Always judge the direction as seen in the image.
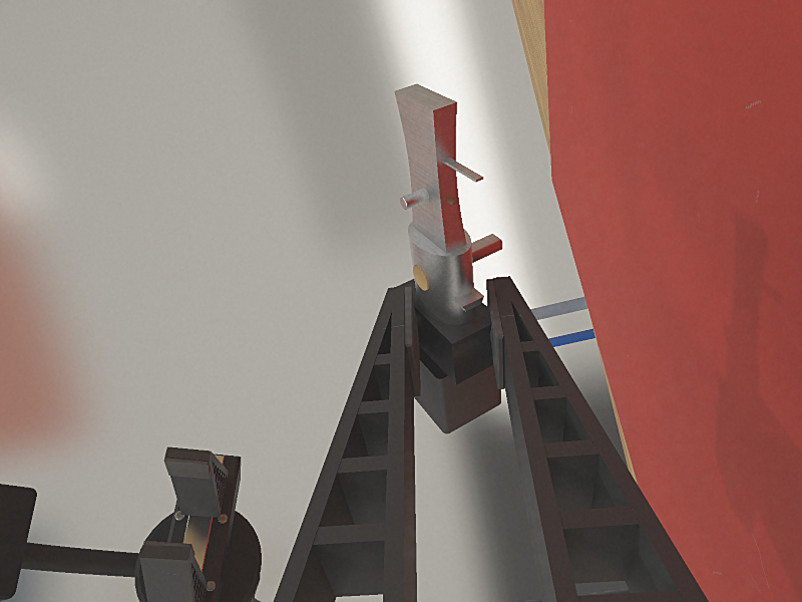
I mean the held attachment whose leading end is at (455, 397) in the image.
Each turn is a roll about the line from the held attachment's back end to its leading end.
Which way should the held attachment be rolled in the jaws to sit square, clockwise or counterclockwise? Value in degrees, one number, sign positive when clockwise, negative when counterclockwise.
30.2
